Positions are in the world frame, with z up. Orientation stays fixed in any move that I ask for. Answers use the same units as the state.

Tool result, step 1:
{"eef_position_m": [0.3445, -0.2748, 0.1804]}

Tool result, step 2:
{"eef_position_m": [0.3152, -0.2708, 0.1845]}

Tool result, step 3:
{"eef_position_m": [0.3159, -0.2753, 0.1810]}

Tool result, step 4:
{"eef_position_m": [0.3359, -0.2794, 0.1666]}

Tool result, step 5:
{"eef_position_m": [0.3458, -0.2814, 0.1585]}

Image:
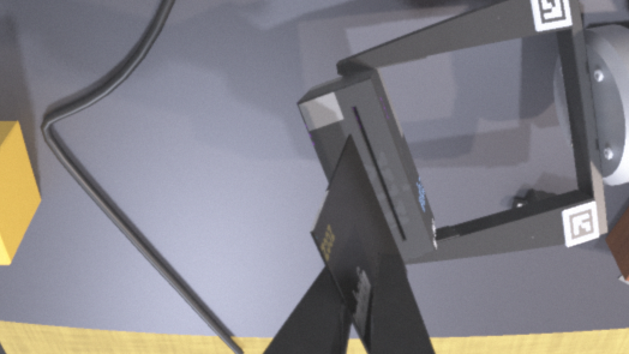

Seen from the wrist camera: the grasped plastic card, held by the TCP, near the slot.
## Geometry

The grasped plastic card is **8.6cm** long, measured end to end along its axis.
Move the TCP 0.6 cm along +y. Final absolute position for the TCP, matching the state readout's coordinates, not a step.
[0.3458, -0.2754, 0.1585]
